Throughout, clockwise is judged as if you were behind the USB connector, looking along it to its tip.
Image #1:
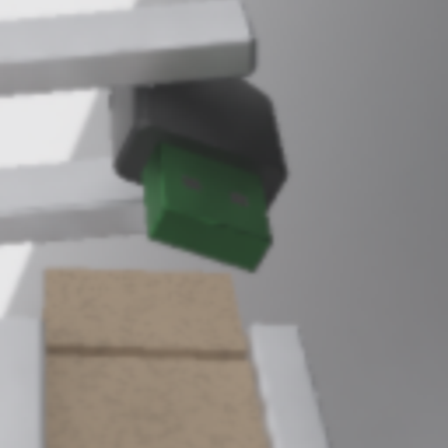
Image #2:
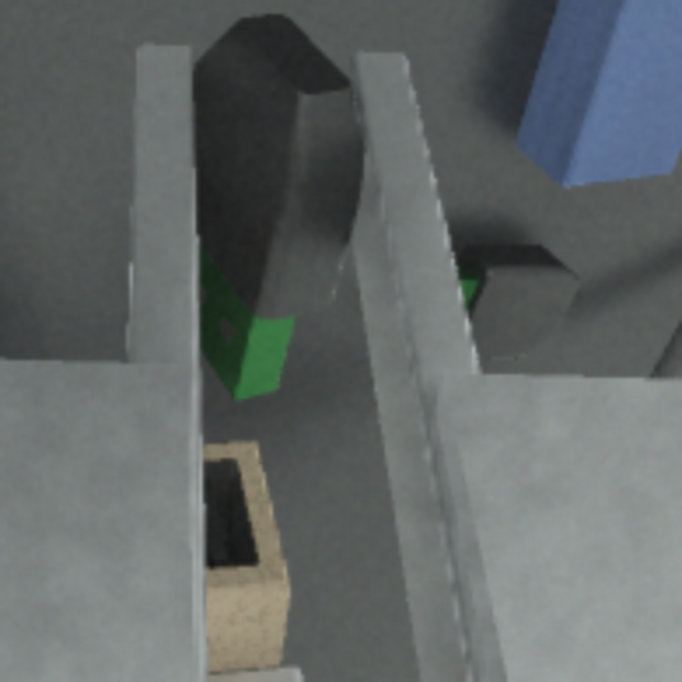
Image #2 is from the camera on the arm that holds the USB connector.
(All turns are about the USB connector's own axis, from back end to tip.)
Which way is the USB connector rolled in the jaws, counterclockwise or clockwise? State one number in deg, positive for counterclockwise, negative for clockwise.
+27
